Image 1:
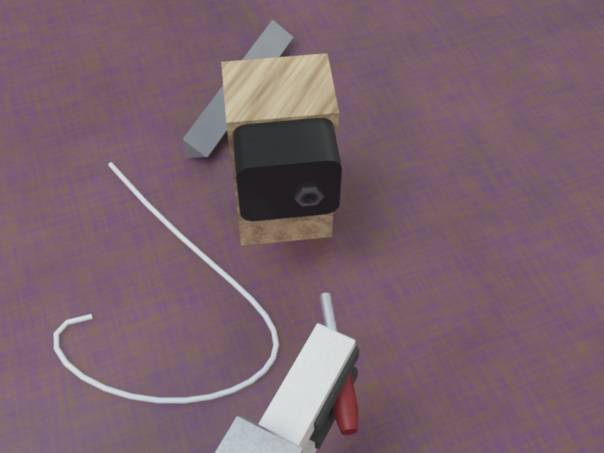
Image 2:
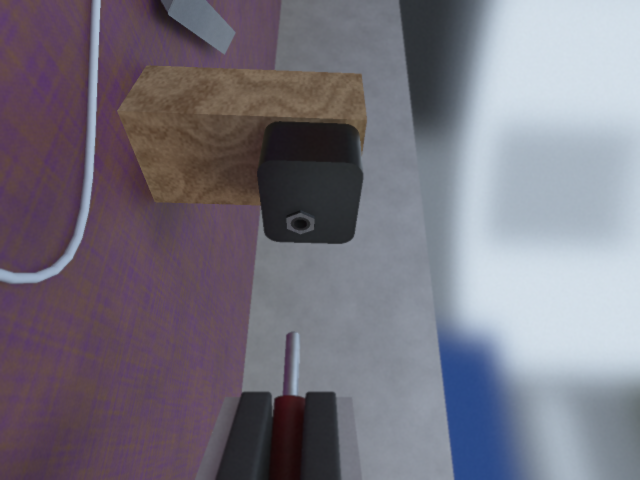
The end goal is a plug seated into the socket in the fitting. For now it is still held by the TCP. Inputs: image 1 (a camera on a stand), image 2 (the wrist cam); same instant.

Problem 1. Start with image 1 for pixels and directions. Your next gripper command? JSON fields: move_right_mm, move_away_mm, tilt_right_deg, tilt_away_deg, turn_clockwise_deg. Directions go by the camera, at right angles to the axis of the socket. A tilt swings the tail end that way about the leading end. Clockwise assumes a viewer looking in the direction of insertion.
{"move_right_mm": -0.3, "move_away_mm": -0.2, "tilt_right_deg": -1, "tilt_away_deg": 1, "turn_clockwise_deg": 0}
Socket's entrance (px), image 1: (309, 198)
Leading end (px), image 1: (324, 294)
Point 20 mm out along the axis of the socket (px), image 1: (316, 242)
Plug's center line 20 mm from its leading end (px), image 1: (334, 346)
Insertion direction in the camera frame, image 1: [-0.12, -0.82, 0.56]
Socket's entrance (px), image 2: (300, 223)
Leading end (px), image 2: (293, 333)
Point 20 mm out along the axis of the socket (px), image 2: (297, 270)
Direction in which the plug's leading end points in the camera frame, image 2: [0.00, -0.78, 0.63]
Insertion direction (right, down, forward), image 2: [0.01, -0.77, 0.64]
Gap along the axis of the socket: 42 mm
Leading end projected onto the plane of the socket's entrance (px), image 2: (299, 224)
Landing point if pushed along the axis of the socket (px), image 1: (310, 198)
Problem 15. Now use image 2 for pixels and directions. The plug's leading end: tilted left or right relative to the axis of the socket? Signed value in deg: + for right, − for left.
-1
